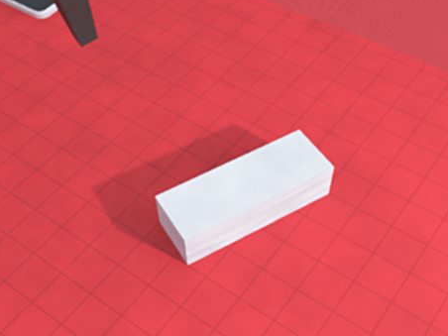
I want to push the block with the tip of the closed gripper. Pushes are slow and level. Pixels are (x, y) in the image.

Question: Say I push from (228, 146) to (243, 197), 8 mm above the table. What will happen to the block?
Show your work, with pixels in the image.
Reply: In the image, it goes mostly down.
The center of mass is at (245, 195). Projected to the push's height, it's at (245, 201).
The push's line passes through the center of mass.
Pushing down, through the center of mass, slides it with almost no turn.
Answer: It slides along with almost no turn.
